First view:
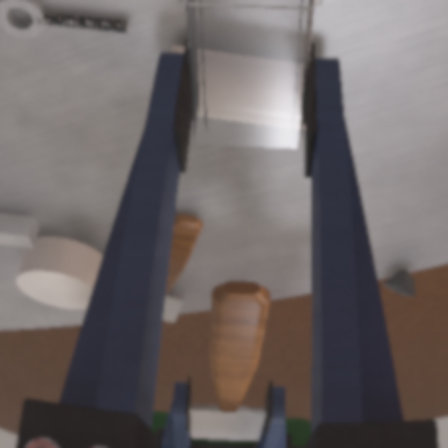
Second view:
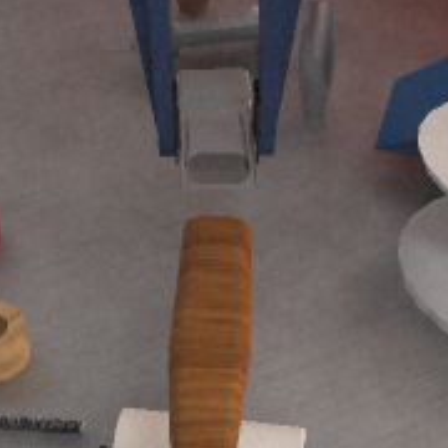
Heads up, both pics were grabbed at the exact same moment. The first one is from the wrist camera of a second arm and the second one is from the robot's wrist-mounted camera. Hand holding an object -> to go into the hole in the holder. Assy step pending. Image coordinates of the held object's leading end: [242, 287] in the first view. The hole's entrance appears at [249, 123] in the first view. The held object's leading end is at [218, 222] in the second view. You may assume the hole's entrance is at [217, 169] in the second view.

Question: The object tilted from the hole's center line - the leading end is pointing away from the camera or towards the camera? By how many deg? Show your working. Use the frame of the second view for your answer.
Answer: If it were straight, the object would be seen about 30° from end-on
It's seen about 31° from end-on
Its tail end leans 31 - 30 = 1° away from the camera, so its leading end points towards the camera
Answer: 1° towards
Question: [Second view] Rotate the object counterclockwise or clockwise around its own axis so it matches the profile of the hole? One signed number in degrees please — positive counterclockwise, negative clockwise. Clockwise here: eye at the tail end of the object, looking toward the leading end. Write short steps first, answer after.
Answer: Across its leading end, its midline runs from [198, 221] to [238, 223]
Matched to the hole, that would run from [198, 222] to [238, 222]
So it's rolled about 2° clockwise
Answer: +2
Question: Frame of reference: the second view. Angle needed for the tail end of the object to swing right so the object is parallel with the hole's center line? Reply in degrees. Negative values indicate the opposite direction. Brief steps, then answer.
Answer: Leading end at [218, 222]
50 mm back along its center line: [209, 353]
If it were straight, that would be at [223, 352]
The difference has a component of 14.2 px left
At about 5.14 px/mm, that's 14.2 / 5.14 = 2.8 mm
Its tail end leans asin(2.8 / 50) = 3° that way, so its leading end points right
Answer: +3
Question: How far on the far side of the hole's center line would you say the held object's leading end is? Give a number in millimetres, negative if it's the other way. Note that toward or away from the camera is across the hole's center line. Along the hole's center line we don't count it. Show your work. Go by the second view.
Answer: The second view: leading end at [218, 222], hole at [217, 169]
The first view: leading end at [242, 287], hole at [249, 123]
Let g be the gap along the axis, d the offset away from the second view's camera, and s the offset to the right in the second view
s ≈ -0.5 mm
In the second view it looks 13.1 mm out along the axis: 0.45 g + 0.89 d = 13.1
In the first view it looks 45.1 mm out along the axis: 0.72 g - 0.7 d + 0.05 s = 45.1
Solving: g = 51.6 mm, d = -11.4 mm
Answer: -11.4
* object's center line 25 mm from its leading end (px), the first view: [237, 328]
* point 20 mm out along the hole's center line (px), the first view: [248, 181]
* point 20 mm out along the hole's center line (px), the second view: [219, 200]
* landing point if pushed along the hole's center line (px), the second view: [214, 135]
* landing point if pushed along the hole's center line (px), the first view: [242, 160]
